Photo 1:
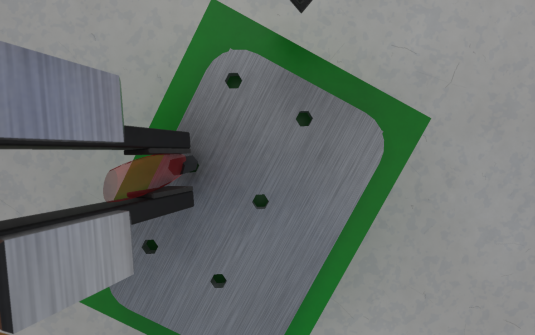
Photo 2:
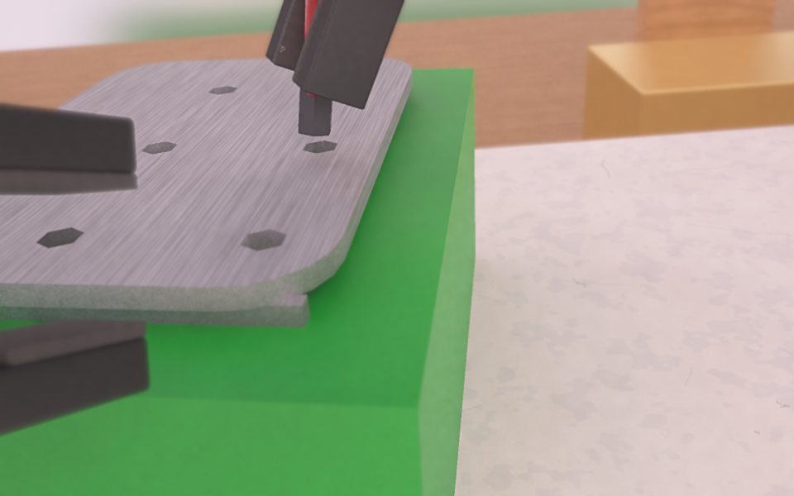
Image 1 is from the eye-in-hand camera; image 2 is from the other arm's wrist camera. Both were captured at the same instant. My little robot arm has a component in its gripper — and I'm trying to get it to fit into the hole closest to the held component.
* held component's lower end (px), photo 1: x=190, y=162
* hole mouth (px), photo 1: x=190, y=165
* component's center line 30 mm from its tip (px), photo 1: x=138, y=177
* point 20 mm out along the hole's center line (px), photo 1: x=171, y=169
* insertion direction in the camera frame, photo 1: [-0.01, -0.07, 1.00]
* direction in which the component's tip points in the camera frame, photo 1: [0.17, -0.16, 0.97]
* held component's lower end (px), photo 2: x=314, y=133
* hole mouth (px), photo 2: x=320, y=146
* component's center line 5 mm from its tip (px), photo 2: x=315, y=107
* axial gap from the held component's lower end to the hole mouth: 3.5 mm
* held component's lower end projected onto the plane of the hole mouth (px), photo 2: x=316, y=150
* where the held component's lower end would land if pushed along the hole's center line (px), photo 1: x=193, y=162

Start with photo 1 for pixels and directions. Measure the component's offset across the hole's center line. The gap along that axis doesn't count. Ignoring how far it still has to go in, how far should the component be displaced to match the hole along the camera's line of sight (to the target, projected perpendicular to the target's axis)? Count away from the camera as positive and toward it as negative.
+1.4 mm

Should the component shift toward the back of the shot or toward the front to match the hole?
Toward the back

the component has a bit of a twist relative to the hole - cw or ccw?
ccw

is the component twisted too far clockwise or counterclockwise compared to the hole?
counterclockwise

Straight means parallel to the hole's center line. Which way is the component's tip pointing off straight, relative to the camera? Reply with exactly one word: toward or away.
toward

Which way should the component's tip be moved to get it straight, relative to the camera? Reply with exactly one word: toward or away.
away

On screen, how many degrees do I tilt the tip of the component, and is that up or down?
4°, down

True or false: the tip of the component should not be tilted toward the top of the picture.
True
